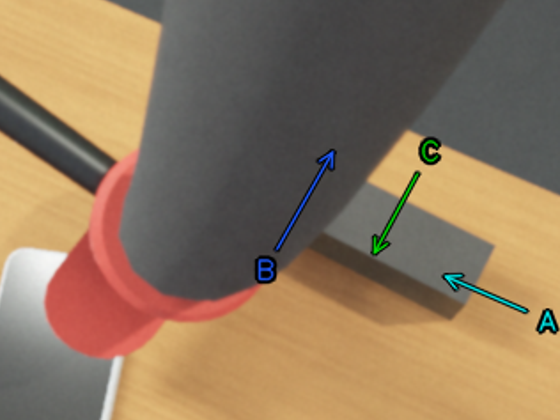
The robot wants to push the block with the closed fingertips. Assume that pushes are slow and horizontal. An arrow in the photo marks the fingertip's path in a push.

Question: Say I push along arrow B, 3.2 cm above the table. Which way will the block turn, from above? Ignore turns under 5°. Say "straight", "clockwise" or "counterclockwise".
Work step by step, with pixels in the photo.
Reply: The push goes from (276, 249) to (332, 152).
In the photo, it goes mostly up.
The center of mass is at (387, 242). Projected to the push's height, it's at (387, 237).
The push's line passes left of the center of mass.
Pushing up, left of the center of mass, turns it clockwise.
Answer: clockwise
